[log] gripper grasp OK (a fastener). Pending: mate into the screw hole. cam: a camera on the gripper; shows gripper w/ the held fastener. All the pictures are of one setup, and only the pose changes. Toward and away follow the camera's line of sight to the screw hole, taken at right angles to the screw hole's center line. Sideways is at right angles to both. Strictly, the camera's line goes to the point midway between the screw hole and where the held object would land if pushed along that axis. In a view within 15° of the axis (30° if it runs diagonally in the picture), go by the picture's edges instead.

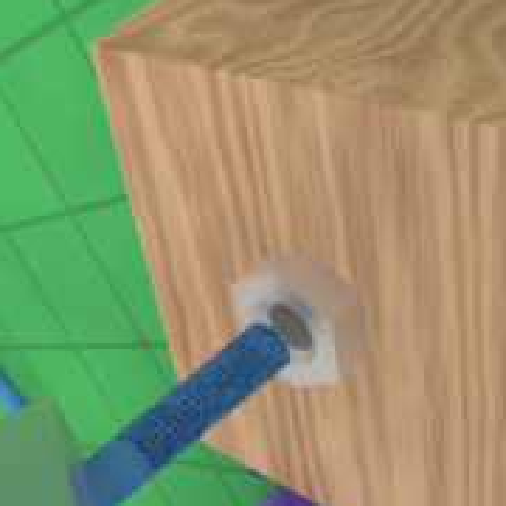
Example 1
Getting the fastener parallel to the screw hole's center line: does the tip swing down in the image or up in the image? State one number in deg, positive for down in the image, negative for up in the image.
0.0

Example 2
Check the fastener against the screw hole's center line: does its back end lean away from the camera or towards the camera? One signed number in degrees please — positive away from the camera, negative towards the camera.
0.0

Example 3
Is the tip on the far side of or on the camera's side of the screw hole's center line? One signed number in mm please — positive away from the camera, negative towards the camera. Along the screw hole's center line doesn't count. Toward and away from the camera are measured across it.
0

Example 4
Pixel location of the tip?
(270, 343)

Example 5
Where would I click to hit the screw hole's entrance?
(283, 332)

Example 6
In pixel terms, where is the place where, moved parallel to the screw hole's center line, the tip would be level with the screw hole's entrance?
(283, 332)

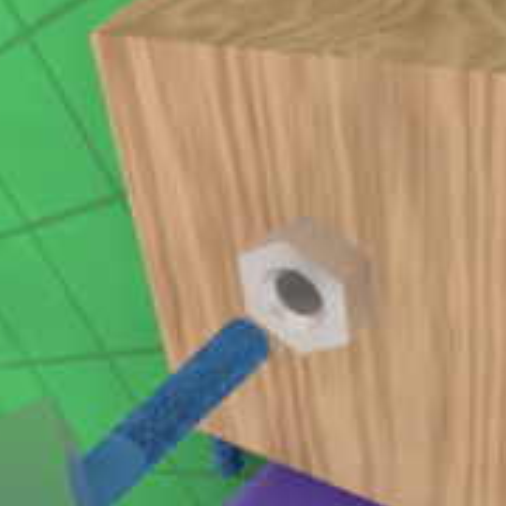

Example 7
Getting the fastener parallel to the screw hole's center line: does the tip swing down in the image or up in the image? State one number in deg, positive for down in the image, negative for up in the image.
0.2

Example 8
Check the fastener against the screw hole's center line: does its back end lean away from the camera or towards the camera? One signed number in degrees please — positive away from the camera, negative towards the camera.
-0.2

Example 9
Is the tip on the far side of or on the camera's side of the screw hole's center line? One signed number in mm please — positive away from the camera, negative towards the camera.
0

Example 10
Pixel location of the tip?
(249, 338)

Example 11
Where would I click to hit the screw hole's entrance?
(292, 299)

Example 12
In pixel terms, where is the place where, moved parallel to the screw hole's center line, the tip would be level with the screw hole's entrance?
(292, 299)

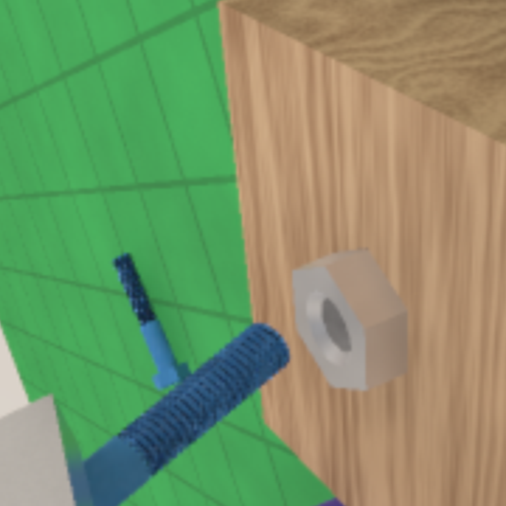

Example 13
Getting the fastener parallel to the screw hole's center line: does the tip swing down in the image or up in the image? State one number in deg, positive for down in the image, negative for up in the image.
14.7

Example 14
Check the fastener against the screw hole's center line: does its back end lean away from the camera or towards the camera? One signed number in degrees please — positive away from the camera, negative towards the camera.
-10.9

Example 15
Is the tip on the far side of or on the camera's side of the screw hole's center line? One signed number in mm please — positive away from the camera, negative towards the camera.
1

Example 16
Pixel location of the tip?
(270, 343)

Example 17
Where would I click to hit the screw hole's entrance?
(328, 329)

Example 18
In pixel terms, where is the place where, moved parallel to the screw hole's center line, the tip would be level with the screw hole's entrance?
(321, 321)

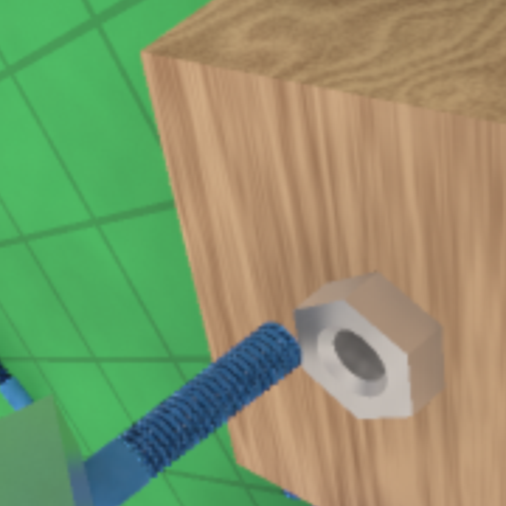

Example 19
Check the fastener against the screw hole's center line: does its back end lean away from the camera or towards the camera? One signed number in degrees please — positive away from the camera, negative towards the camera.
5.4

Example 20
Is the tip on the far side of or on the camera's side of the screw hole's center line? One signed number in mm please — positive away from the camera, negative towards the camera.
6

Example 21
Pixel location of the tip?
(283, 343)

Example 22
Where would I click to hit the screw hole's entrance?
(351, 362)

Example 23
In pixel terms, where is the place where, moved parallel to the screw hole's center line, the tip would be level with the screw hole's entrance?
(293, 335)

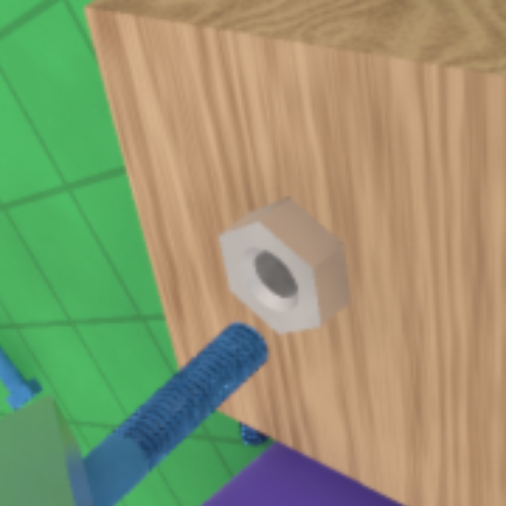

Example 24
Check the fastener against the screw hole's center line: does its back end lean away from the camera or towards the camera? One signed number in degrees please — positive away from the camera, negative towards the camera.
-7.2

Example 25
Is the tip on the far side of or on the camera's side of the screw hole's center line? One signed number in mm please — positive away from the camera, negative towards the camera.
-1

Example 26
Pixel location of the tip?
(247, 343)

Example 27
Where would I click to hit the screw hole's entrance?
(268, 280)

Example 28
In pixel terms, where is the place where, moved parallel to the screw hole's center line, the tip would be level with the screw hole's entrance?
(294, 305)

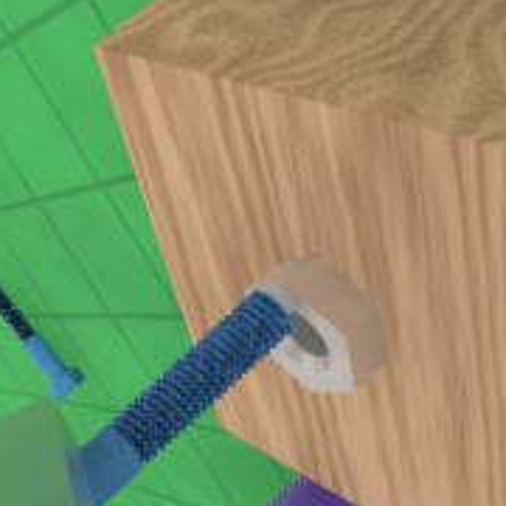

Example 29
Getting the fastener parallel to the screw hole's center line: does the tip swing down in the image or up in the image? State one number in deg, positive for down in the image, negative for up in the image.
1.8

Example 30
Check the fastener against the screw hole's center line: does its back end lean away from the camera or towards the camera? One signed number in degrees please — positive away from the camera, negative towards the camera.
7.4

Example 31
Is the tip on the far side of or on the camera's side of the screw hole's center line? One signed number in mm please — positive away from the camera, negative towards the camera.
-6

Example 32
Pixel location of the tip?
(273, 310)

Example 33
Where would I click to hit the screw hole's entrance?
(298, 340)

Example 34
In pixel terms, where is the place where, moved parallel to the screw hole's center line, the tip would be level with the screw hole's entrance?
(289, 297)
